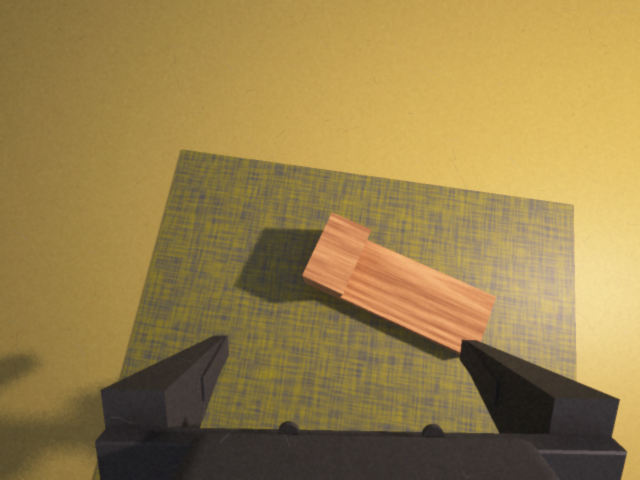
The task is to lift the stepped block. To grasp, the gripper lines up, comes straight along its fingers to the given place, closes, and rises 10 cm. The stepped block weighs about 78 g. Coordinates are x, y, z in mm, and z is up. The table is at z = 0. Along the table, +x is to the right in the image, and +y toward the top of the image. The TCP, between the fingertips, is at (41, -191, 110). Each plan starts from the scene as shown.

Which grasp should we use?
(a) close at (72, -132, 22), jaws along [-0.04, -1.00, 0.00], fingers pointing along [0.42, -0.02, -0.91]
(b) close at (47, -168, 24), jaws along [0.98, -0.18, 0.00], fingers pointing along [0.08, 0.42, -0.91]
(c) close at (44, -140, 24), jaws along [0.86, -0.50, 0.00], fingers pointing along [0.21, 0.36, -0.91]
(c)

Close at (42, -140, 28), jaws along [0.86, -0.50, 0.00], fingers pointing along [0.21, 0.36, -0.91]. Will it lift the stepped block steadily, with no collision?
Yes

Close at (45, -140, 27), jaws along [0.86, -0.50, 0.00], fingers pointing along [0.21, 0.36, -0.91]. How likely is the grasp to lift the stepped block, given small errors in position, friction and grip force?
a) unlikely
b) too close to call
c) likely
c

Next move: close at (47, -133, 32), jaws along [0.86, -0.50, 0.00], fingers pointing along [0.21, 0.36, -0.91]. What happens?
It's held firmly, and lifts cleanly.

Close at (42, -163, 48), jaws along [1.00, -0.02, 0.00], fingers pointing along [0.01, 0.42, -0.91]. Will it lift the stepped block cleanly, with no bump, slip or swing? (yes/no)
no

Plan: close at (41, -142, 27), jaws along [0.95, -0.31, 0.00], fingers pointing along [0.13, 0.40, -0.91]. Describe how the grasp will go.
It's held firmly, and lifts cleanly.

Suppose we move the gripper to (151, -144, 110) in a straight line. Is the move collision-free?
Yes.

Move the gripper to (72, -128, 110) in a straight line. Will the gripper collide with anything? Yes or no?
No
